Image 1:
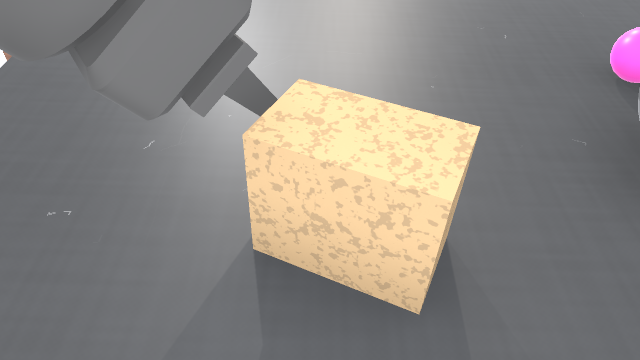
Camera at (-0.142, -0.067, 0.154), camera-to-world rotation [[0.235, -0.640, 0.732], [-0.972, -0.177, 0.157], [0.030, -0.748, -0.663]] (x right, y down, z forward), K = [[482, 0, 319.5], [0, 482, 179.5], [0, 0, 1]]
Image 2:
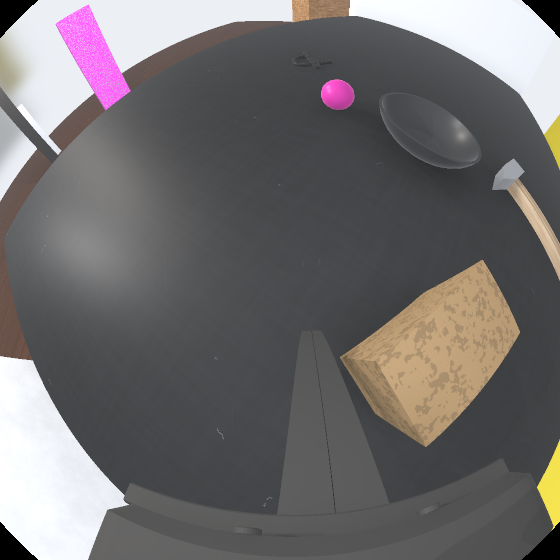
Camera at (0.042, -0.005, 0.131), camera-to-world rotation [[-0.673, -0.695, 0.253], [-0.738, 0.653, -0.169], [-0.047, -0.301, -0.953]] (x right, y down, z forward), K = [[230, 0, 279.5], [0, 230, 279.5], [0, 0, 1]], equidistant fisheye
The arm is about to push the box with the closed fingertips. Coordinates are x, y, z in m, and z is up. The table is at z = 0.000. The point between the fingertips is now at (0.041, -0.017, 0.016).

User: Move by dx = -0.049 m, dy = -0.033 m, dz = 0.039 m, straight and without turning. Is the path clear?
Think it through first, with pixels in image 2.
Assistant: Path of the gripper's tip: (311, 334) to (459, 352)
Height above the table: 0.016 m to 0.055 m
After 0.013 m, a finger hits the box at (362, 359).
Answer: No.

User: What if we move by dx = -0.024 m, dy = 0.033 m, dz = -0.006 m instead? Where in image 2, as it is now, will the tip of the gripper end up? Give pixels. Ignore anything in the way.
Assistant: (294, 410)

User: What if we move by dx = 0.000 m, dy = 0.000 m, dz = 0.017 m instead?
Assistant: (314, 332)

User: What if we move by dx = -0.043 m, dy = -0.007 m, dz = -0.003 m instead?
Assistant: (374, 383)

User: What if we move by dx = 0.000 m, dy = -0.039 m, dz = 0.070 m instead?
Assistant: (429, 210)
